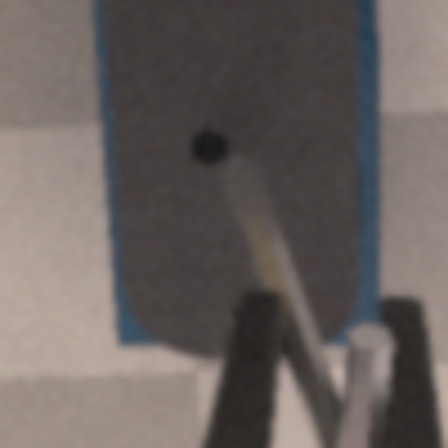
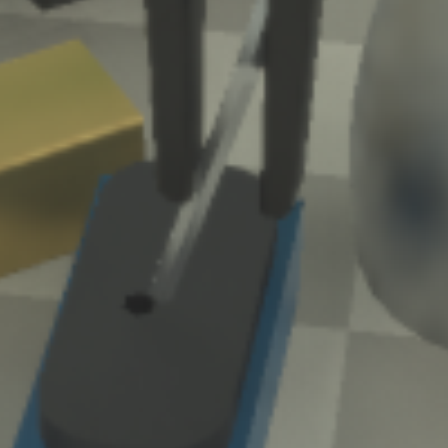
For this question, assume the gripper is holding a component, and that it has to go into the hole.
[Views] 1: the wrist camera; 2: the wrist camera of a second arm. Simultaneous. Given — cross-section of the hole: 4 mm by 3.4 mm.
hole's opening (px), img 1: (209, 147)
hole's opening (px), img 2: (139, 303)
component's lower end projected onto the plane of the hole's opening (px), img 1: (239, 153)
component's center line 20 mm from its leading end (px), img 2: (199, 193)
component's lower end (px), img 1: (237, 167)
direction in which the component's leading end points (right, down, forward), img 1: [-0.14, -0.65, 0.75]
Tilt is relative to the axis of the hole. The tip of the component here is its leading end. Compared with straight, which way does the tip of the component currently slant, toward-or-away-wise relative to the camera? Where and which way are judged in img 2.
Away from the camera
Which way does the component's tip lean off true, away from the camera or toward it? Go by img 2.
Away
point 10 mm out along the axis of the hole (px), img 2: (138, 240)
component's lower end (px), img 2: (161, 292)
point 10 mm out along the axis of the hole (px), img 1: (201, 195)
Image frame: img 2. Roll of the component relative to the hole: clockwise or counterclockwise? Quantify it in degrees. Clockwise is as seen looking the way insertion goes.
Hard to tell from this view: probably between 20° clockwise and 14° counterclockwise. A closer look or another angle would help.
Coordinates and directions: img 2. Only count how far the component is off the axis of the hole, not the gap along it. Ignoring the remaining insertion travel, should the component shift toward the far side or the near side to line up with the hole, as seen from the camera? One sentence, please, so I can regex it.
It should shift toward the far side.
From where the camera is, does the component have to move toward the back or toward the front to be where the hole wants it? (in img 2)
back
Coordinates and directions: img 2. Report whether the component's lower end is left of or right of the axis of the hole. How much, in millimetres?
3 mm right
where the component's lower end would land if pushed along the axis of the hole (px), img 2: (161, 310)
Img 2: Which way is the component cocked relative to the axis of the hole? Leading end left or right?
left
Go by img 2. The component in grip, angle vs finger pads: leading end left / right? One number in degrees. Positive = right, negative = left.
-15
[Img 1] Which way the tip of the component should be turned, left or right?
It should be turned to the right.
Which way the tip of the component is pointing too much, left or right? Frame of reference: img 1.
It points too much to the left.
